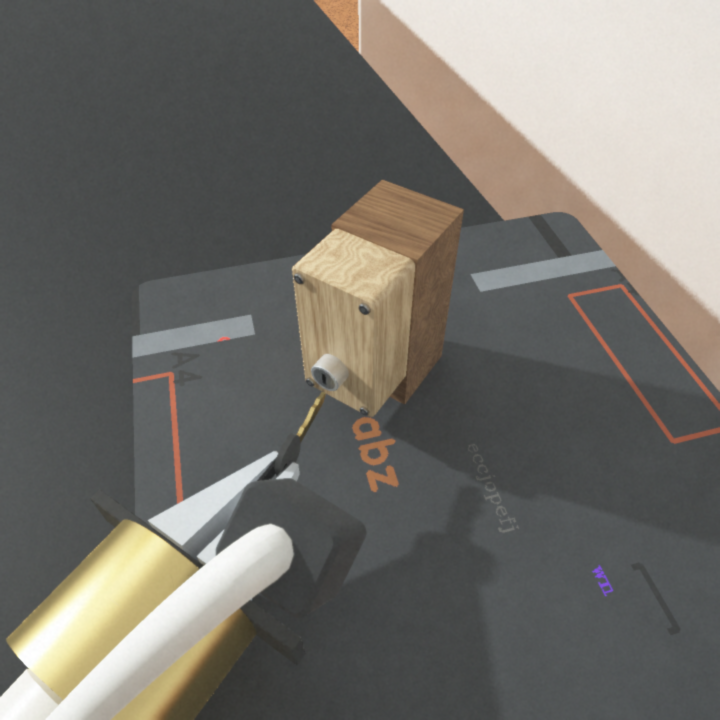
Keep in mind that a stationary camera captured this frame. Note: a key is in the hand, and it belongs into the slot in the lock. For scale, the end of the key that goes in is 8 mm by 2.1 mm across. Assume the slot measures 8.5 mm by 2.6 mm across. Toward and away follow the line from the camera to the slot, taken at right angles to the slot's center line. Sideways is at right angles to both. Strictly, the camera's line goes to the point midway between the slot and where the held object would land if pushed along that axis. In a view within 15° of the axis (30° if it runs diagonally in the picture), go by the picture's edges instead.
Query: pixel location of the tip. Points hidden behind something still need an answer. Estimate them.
(323, 393)
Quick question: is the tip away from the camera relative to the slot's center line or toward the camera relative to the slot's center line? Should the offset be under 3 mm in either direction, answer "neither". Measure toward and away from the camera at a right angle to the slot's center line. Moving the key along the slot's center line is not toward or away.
away
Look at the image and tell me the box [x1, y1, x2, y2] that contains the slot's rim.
[321, 373, 326, 385]
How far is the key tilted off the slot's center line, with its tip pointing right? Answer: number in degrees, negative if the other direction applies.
-9.9
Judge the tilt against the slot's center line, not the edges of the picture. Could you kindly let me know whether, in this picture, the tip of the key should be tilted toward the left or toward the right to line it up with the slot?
The tip should be tilted toward the right.
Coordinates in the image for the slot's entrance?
(324, 379)
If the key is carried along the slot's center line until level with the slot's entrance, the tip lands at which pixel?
(327, 389)
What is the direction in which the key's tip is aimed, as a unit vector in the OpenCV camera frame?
[0.38, -0.71, 0.60]
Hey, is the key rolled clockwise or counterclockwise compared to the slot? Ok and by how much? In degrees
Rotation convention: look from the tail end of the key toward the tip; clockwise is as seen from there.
Unclear from this view: somewhere between 25.0° clockwise and 6.0° counterclockwise. I'd look again from closer, or from another side.
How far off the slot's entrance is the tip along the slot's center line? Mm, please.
4 mm
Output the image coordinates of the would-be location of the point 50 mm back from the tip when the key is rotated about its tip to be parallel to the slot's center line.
(263, 461)
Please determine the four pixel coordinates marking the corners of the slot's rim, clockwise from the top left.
(321, 373), (325, 375), (326, 385), (322, 383)
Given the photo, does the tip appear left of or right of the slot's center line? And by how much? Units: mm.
right, 5 mm
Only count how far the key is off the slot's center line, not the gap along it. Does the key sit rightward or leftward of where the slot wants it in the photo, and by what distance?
Rightward, 5 mm
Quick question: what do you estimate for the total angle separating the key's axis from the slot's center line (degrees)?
11.0°
